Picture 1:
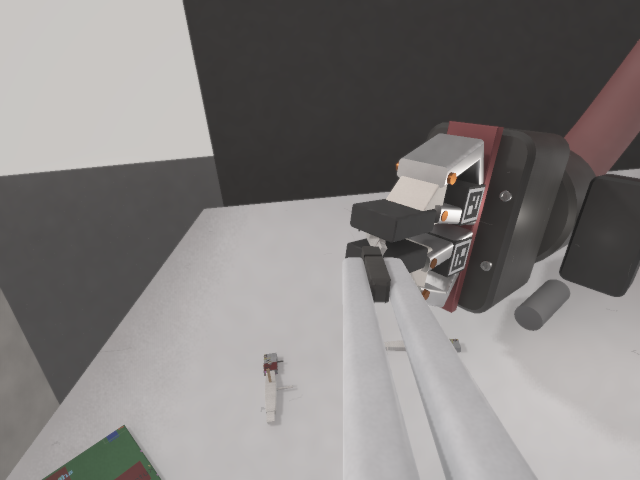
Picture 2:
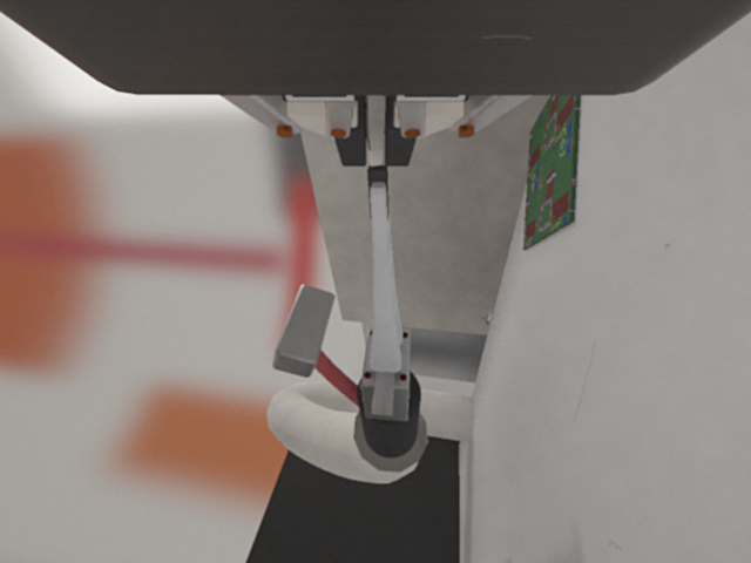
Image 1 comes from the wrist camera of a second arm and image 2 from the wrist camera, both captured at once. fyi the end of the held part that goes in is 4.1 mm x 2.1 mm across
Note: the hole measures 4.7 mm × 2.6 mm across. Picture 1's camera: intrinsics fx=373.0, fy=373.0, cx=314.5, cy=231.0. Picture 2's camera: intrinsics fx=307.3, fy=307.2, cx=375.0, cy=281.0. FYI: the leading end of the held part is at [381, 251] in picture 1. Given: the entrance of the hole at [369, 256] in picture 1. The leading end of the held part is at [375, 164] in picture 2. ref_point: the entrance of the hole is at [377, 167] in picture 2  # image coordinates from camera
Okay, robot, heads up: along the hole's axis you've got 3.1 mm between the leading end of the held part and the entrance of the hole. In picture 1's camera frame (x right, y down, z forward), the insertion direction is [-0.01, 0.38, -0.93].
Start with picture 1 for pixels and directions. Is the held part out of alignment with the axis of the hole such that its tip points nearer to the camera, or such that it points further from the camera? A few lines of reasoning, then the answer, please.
Tip at [381, 251]
10 mm back along its center line: [377, 241]
If it were straight, that would be at [377, 240]
The difference has a component of 1.2 px further from the camera
At about 2.4 px/mm, that's 1.2 / 2.4 = 0.5 mm
Its rear end leans asin(0.5 / 10) = 3° that way, so its tip points nearer to the camera
Answer: Nearer
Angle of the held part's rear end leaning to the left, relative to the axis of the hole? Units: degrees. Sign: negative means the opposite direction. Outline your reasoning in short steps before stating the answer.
Tip at [381, 251]
10 mm back along its center line: [377, 241]
If it were straight, that would be at [377, 240]
The difference has a component of 0.5 px to the left
At about 2.67 px/mm, that's 0.5 / 2.67 = 0.2 mm
Its rear end leans asin(0.2 / 10) = 1° that way, so its tip points to the right
Answer: 1
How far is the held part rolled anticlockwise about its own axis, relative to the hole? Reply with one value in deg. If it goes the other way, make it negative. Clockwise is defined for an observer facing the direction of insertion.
28
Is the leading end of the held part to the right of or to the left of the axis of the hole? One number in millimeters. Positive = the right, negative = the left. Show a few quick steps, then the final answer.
Tip at [381, 251], hole at [369, 256]
Gap along the axis ≈ 3.1 mm
Pushed straight in, it lands at [383, 255]
Its miss has a component of 13.0 px to the right
Scale that way ≈ 2.92 px/mm
Offset = 13.0 / 2.92 = 4.5 mm
Answer: 4.5
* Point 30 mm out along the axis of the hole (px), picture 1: [360, 225]
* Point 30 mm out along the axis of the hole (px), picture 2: [373, 79]
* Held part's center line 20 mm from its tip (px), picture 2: [375, 106]
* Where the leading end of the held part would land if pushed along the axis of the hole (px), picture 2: [375, 172]
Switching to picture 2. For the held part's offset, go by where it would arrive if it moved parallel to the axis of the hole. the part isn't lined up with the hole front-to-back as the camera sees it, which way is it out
forward, toward the camera
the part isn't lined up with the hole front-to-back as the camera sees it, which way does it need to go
back, away from the camera
